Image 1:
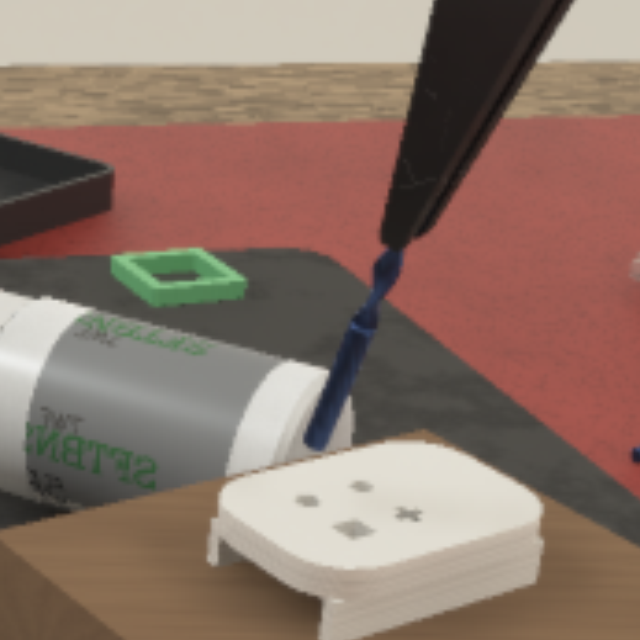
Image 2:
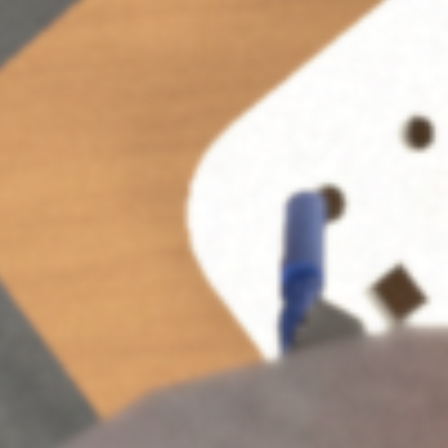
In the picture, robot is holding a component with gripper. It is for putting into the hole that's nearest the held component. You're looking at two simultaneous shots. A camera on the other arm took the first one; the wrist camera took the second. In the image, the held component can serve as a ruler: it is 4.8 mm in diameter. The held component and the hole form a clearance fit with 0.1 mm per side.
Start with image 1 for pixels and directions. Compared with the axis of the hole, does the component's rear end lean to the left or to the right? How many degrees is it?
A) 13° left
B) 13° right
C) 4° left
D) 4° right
B
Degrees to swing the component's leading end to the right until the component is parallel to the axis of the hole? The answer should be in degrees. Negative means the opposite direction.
13
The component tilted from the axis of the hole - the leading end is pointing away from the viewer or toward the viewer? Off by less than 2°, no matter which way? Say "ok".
Away
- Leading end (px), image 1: (314, 444)
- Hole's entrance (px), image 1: (308, 500)
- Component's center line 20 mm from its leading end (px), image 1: (350, 357)
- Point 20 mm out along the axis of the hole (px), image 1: (319, 400)
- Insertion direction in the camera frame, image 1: [-0.09, 0.87, 0.49]
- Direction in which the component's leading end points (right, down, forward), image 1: [-0.29, 0.70, 0.66]
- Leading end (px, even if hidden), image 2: (303, 208)
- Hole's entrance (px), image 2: (326, 203)
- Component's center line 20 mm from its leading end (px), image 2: (302, 263)
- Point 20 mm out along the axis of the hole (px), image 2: (286, 212)
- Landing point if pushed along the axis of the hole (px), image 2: (325, 203)
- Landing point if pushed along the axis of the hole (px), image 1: (307, 500)
